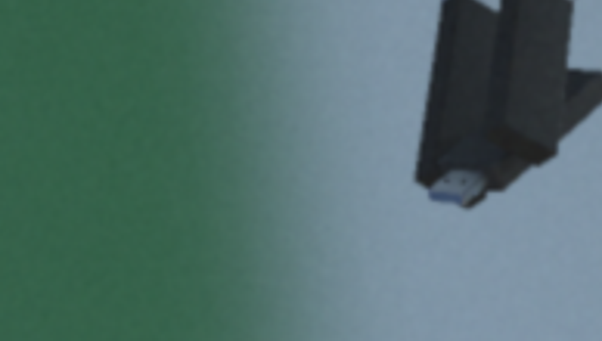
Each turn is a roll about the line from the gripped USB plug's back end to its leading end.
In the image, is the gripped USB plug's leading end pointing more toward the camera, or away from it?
Toward
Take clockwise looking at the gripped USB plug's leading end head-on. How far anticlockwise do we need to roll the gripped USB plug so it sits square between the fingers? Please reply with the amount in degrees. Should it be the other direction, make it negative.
28
